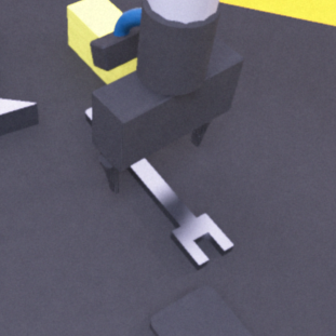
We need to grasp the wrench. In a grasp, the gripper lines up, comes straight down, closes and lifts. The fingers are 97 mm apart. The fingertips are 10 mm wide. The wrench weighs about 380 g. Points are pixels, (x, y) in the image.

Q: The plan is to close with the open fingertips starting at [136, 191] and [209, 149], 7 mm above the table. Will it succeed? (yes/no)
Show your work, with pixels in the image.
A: Way in: clear.
The fingers overlap it by 3 mm from their tips.
Width at the pads: 17 mm
Once gripped, the pads press on it head-on.
Weight: about 380 g
Center of mass: [153, 184], 1 mm horizontally from the middle of where it's gripped
The pads can hold that.
Answer: yes
